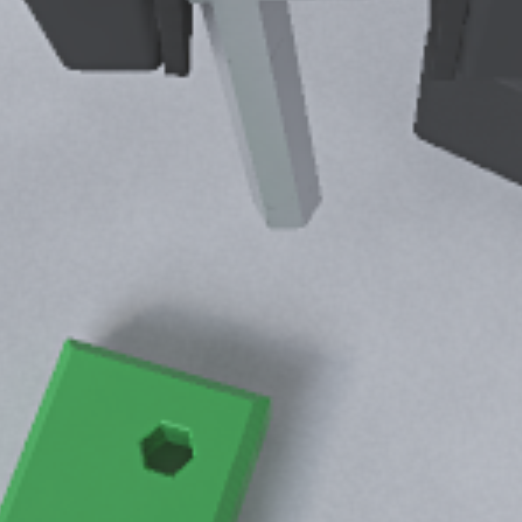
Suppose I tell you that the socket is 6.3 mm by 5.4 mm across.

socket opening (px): (167, 448)
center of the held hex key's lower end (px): (287, 202)
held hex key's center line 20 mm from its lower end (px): (261, 83)
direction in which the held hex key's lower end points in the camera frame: [0.09, 0.38, 0.92]
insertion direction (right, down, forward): [0.01, 0.39, 0.92]
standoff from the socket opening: 54.0 mm
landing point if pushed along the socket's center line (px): (291, 411)
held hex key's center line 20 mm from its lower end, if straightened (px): (285, 80)
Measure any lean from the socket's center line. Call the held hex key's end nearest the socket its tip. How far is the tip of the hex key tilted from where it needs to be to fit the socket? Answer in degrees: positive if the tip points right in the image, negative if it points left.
+5°
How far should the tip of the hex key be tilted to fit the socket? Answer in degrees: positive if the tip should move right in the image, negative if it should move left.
-5°
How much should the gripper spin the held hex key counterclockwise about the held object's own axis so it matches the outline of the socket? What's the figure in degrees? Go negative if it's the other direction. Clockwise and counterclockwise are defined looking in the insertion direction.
-16
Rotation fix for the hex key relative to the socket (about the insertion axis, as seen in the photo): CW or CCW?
CW
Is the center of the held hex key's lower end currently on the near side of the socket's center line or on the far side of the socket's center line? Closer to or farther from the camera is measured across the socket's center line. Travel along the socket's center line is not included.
far side
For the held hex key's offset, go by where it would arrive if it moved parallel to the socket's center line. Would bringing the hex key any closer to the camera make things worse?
No
